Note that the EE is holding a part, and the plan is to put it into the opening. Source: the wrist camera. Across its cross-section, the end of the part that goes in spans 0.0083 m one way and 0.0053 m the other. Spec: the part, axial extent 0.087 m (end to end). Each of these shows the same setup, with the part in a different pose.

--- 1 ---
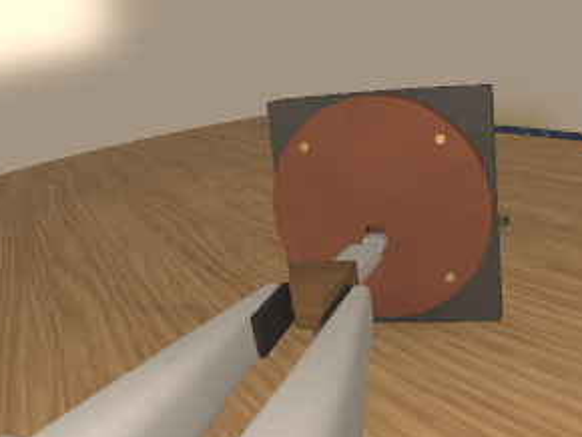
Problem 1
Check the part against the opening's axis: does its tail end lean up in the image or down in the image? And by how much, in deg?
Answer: up, 3.2 degrees

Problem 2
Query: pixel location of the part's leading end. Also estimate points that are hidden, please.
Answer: (378, 239)

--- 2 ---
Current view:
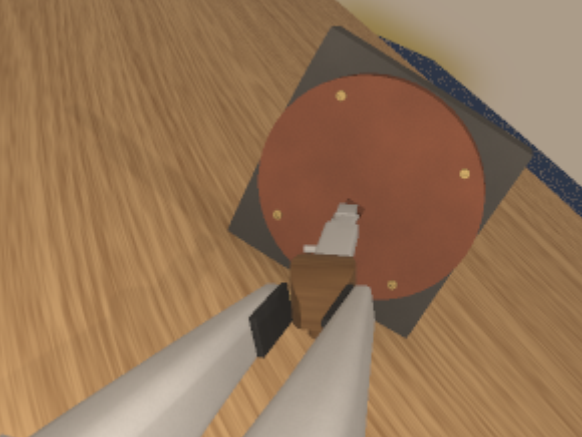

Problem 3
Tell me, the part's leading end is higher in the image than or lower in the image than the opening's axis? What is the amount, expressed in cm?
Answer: higher, 0.24 cm

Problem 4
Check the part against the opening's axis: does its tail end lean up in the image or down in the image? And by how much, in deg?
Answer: down, 4.7 degrees

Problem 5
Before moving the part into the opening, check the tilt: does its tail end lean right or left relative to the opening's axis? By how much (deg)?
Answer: right, 6.7 degrees

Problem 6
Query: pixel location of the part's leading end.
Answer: (348, 209)

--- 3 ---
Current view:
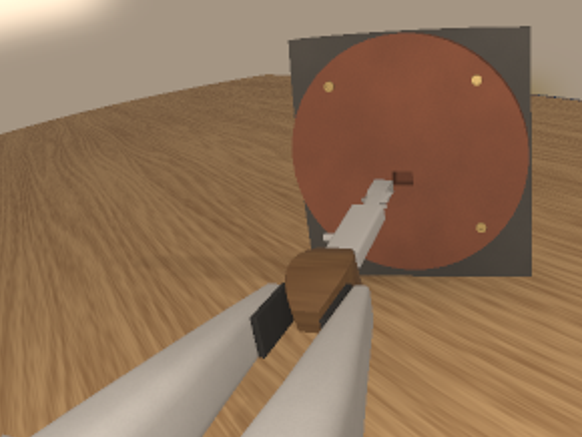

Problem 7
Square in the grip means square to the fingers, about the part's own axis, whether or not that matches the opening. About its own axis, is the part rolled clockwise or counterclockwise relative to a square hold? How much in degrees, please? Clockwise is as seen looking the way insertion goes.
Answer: counterclockwise, 0.5 degrees

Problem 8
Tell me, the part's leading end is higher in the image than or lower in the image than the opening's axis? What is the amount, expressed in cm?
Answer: lower, 0.07 cm

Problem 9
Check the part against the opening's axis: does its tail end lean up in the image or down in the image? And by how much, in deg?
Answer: down, 13.2 degrees

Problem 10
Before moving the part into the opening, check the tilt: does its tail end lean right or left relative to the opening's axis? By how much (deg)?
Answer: left, 4.4 degrees

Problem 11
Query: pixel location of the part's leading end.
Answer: (384, 184)

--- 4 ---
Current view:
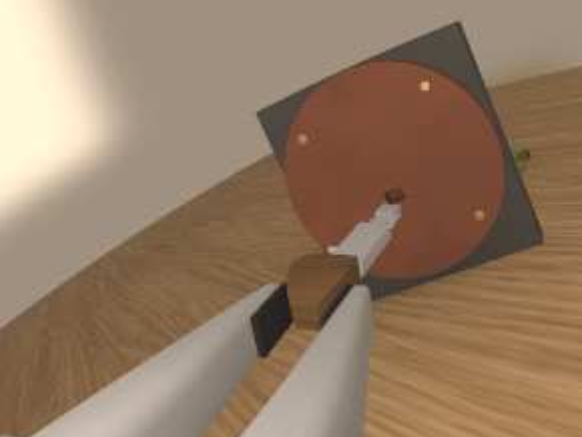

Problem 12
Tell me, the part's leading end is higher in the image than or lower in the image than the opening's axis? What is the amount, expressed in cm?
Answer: higher, 0.08 cm

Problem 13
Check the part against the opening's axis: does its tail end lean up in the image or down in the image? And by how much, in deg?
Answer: down, 2.8 degrees

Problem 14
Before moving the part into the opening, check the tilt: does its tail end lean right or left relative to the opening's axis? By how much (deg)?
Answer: left, 7.5 degrees

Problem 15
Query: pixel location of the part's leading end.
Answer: (392, 209)
